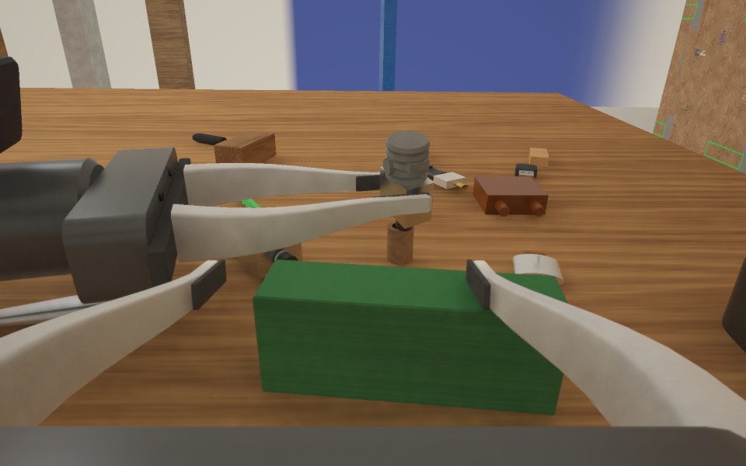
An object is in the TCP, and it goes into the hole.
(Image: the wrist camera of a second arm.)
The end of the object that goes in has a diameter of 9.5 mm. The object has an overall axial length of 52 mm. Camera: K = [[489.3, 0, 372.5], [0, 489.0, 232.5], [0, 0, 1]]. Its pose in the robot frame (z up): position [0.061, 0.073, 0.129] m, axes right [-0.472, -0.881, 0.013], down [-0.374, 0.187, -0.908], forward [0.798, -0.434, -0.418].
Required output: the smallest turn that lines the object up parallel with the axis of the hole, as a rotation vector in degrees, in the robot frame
[7, 10, 0]
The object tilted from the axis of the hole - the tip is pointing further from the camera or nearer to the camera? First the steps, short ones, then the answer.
If it were straight, the object would be seen about 66° from end-on
It's seen about 54° from end-on
Its back end leans 66 - 54 = 12° nearer to the camera, so its tip points further from the camera
Answer: further
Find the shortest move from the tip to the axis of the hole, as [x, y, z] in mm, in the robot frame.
[3.7, -0.1, 0.0]
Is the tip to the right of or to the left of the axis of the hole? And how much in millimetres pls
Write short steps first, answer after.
Tip at (404, 226), hole at (400, 225)
Gap along the axis ≈ 1.1 mm
Pushed straight in, it lands at (404, 228)
Its miss has a component of 3.5 px to the right
Scale that way ≈ 1.83 px/mm
Offset = 3.5 / 1.83 = 1.9 mm
Answer: right, 1.9 mm
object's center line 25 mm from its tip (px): (405, 187)
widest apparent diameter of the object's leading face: 17 px
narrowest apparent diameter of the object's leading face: 10 px
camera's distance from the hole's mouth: 26.9 cm
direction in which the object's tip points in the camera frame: [0.00, 0.80, 0.60]
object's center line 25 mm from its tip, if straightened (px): (406, 182)
